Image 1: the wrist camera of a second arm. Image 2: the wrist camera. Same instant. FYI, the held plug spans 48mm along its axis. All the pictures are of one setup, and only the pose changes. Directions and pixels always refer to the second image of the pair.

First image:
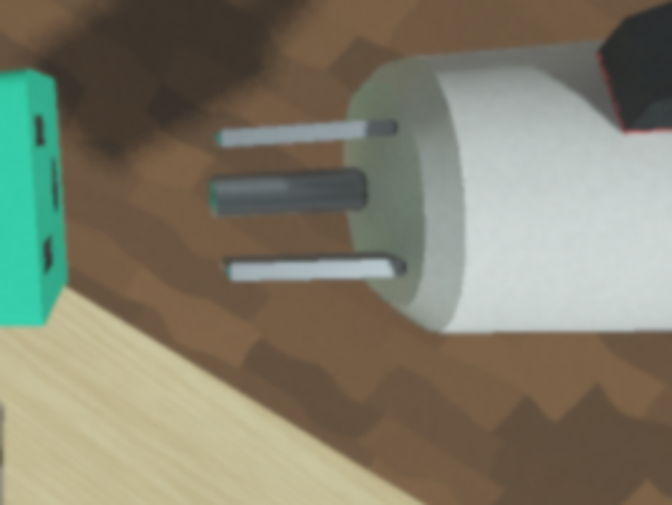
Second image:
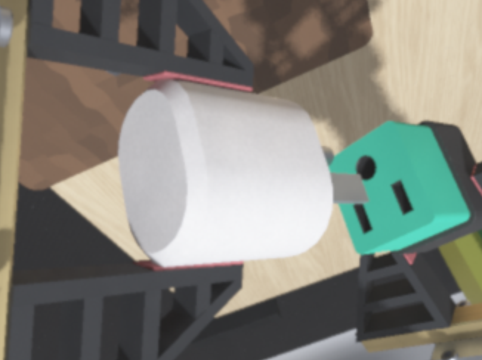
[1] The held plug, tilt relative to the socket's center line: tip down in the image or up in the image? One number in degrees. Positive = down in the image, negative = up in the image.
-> 1

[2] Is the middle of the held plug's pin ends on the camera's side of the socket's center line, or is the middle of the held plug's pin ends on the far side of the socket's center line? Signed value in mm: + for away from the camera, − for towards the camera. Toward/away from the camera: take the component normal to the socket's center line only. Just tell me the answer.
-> -1.4
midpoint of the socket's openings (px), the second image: [374, 188]
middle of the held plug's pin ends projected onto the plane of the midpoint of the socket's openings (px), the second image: [378, 180]

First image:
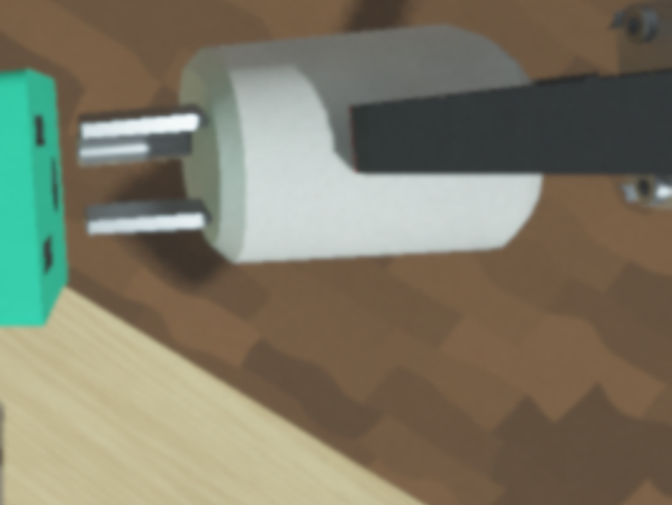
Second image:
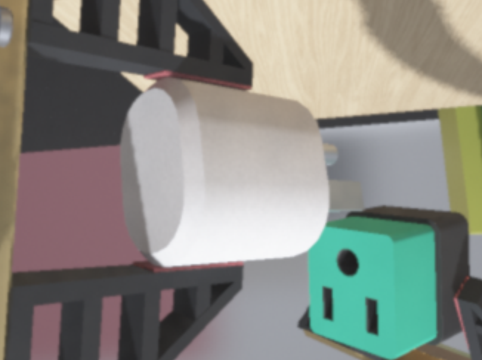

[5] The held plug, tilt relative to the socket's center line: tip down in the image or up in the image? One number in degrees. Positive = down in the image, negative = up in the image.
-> 6
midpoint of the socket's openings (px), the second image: [348, 287]
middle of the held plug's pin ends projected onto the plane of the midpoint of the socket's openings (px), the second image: [339, 179]

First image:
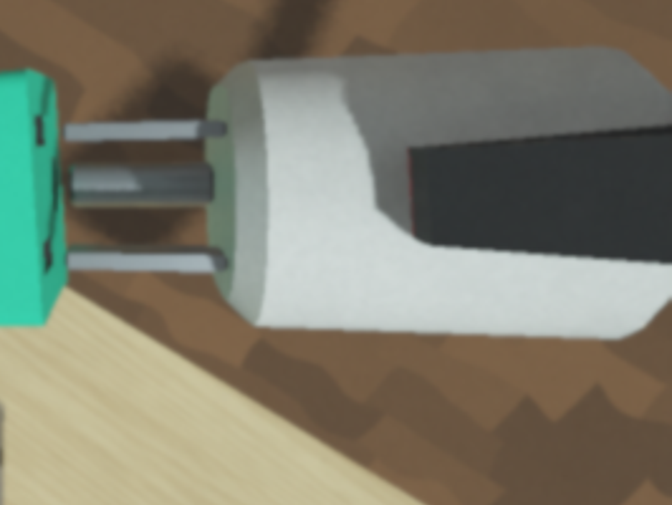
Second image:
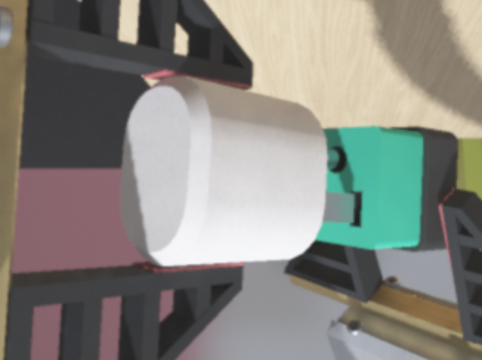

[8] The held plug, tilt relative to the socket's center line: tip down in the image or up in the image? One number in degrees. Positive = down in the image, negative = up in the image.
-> 2

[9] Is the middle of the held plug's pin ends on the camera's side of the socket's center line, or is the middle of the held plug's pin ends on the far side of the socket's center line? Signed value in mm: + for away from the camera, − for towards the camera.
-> -0.2
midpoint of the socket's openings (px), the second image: [335, 184]
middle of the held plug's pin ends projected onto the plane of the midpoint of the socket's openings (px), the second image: [335, 184]
